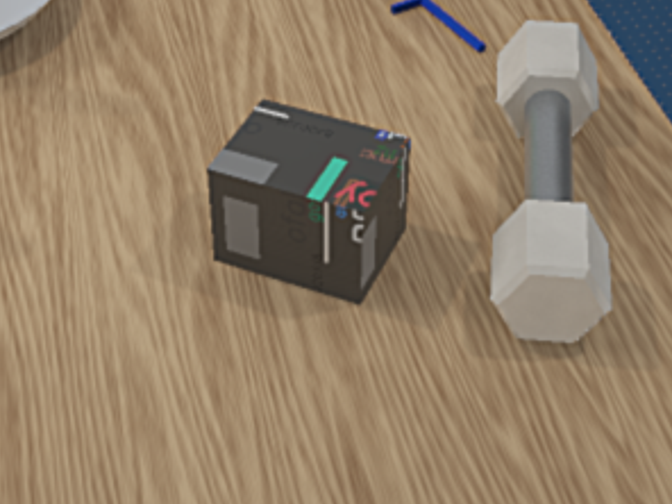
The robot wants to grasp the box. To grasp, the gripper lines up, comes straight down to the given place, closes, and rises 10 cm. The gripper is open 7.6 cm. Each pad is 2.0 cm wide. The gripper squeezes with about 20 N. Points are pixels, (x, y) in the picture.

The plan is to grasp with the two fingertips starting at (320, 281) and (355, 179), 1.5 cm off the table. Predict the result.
It's held firmly, and lifts cleanly.
